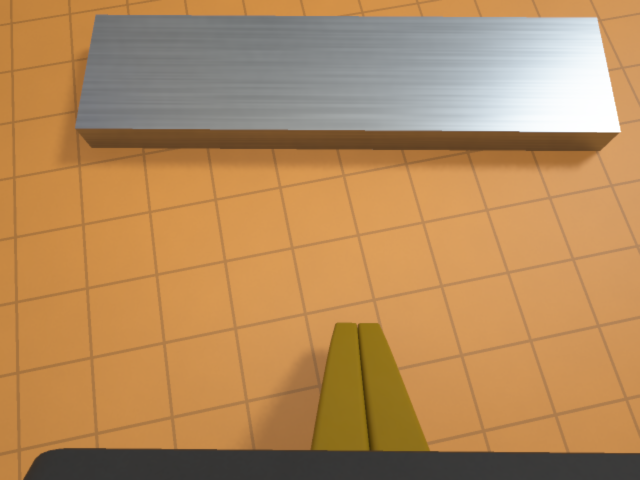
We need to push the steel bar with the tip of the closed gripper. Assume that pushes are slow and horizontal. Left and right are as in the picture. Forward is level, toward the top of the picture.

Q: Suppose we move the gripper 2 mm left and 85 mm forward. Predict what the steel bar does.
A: It slides along with almost no turn.

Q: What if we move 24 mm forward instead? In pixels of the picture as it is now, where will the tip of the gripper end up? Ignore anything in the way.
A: [354, 251]
